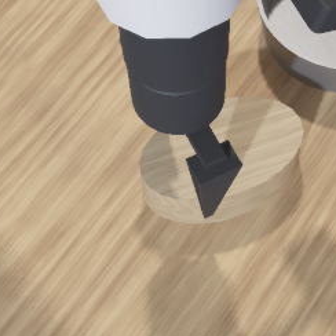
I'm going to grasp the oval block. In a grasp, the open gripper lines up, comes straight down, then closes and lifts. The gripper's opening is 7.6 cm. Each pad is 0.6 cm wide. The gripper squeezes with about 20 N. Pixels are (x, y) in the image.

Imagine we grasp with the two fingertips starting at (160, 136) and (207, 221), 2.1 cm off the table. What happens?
It's held firmly, and lifts cleanly.
